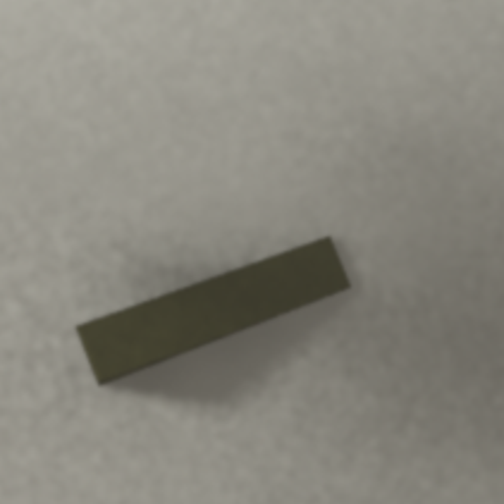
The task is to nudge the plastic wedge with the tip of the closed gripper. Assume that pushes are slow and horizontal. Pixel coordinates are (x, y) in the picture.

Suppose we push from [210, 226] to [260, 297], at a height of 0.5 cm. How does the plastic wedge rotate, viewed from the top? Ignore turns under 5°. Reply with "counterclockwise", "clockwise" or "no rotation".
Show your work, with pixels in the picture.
In the picture, it goes mostly down.
The center of mass is at [181, 321].
The push's line passes right of the center of mass.
Pushing down, right of the center of mass, turns it clockwise.
Answer: clockwise
